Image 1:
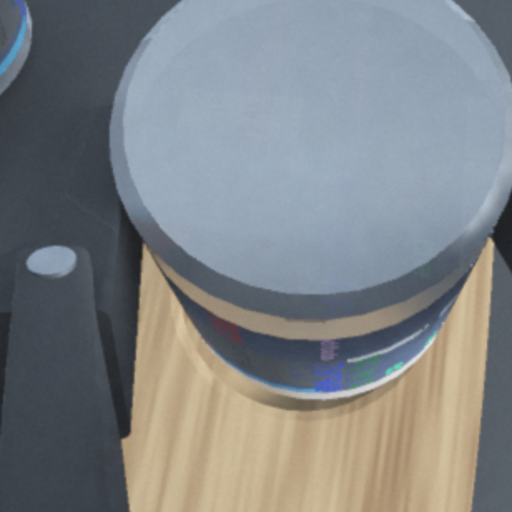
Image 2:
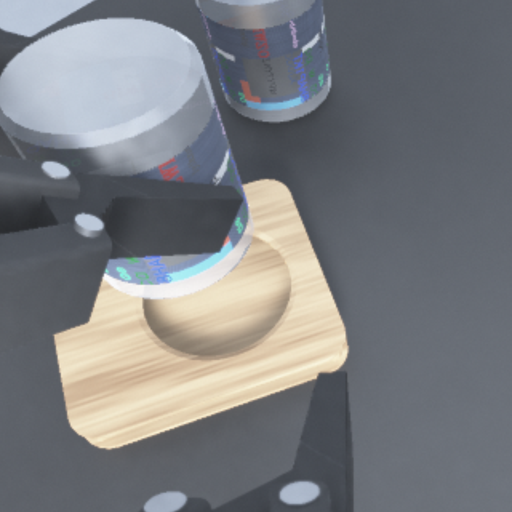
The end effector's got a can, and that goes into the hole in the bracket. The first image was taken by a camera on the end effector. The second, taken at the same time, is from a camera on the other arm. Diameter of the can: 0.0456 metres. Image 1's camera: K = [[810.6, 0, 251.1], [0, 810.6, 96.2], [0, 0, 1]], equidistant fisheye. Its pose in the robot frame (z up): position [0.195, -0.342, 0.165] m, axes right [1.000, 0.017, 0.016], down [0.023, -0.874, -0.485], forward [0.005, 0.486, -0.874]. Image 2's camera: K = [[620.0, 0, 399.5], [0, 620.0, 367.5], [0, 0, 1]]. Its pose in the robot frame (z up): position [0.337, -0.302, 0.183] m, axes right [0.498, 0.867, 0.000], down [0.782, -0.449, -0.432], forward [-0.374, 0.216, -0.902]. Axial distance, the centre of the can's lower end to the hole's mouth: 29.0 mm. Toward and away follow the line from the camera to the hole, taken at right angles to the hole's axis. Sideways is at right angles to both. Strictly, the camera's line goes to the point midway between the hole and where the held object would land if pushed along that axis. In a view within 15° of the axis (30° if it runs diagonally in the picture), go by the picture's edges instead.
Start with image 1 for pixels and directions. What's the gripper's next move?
Tilt the can's upper end 6° right, pivoting on its bottom. Shift the can 4.0 mm to the far side. Then push it straight in.
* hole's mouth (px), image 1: [304, 288]
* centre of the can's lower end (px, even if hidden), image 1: [318, 266]
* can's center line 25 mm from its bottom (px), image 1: [317, 209]
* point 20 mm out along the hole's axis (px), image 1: [312, 258]
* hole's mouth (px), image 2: [216, 288]
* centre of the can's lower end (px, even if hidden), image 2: [177, 241]
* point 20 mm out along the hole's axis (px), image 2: [199, 253]
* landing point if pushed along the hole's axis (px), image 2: [205, 294]
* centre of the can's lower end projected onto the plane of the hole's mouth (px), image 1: [305, 308]
